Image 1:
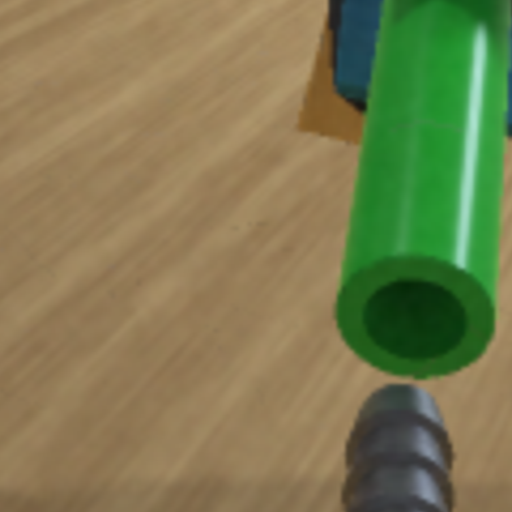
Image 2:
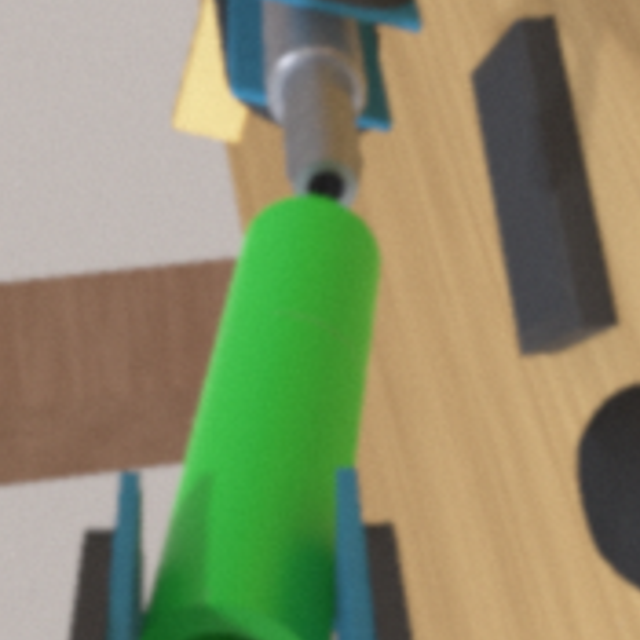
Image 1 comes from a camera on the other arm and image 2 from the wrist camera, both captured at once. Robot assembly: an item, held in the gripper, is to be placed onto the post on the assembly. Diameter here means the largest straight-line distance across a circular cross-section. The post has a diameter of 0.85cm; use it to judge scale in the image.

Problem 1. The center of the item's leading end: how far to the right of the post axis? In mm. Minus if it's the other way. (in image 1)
1.1
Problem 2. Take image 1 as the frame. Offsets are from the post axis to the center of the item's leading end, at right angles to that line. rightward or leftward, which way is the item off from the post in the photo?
rightward
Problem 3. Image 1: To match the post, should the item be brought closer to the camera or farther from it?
Farther
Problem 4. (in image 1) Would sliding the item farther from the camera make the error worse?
No
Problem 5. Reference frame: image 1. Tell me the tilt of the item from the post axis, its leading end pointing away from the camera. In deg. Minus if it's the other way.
9
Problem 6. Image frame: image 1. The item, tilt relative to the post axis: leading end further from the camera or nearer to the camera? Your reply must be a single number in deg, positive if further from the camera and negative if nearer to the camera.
9
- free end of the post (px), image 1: [399, 419]
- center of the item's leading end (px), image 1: [414, 319]
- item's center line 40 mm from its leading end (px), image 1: [442, 50]
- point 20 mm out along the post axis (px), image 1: [403, 281]
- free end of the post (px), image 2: [326, 187]
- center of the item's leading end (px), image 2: [311, 255]
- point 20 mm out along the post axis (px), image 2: [338, 305]
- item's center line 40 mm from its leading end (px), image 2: [249, 572]
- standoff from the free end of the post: 11.1 mm
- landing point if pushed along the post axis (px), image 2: [306, 193]
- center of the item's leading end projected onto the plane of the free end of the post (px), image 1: [413, 399]
